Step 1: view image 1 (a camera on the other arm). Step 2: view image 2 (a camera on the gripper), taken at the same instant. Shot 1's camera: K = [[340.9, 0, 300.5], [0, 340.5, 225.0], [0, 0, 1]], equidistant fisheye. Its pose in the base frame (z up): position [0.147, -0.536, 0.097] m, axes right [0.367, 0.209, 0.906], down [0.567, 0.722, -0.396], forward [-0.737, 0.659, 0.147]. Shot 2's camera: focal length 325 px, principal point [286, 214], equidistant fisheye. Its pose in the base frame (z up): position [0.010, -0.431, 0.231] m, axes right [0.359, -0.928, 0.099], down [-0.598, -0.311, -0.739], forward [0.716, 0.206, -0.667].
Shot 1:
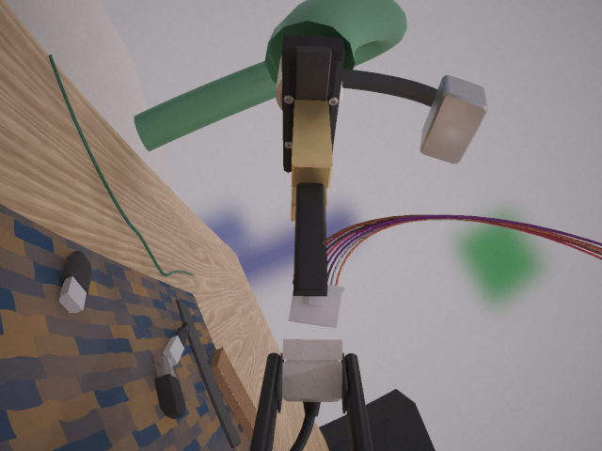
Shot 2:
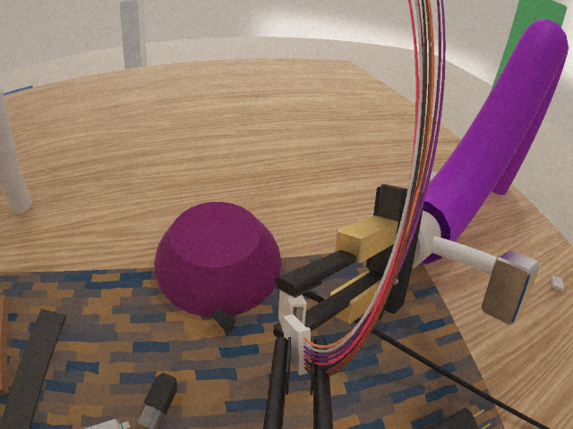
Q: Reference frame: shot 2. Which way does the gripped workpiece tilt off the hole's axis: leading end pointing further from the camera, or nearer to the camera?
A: further

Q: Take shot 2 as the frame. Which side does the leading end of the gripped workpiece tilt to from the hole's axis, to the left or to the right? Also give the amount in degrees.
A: left, 12°

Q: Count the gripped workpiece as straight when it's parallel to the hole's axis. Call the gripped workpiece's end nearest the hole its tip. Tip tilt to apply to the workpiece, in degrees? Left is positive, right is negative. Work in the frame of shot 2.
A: -12°

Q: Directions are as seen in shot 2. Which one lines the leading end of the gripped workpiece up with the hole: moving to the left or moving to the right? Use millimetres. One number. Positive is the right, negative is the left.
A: 4.8

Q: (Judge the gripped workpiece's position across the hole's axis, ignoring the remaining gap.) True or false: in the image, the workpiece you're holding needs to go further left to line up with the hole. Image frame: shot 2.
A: False

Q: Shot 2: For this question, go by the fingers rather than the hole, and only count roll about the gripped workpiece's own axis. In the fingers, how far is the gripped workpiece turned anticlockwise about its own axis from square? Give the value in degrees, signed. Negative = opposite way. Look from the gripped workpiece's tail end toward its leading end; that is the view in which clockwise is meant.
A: 3
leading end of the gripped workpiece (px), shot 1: [312, 324]
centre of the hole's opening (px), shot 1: [312, 339]
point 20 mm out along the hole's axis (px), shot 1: [313, 288]
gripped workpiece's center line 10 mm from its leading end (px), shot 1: [316, 299]
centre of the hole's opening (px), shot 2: [296, 324]
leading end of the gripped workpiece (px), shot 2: [288, 334]
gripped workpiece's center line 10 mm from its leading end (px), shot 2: [297, 345]
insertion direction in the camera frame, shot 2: [-0.20, -0.28, 0.94]
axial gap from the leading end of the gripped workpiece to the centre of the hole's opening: 6.2 mm
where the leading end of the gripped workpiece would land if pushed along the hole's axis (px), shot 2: [285, 326]
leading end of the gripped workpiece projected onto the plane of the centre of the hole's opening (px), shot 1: [311, 339]
